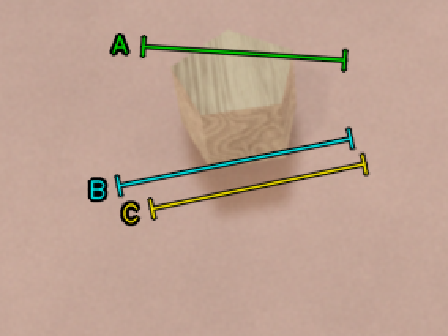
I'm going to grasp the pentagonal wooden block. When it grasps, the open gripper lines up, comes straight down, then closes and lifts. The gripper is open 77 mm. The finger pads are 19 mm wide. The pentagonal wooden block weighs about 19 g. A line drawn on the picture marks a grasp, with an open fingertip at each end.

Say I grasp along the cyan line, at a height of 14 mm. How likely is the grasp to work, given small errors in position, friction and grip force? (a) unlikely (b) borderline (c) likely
a
